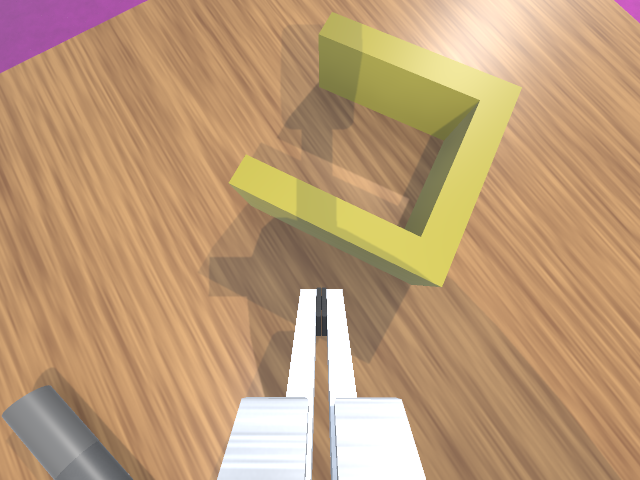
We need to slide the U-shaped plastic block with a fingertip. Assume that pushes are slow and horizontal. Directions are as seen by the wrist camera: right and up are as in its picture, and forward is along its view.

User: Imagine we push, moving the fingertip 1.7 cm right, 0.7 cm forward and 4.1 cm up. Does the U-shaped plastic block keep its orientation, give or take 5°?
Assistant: Yes.

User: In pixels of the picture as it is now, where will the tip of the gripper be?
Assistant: (352, 218)
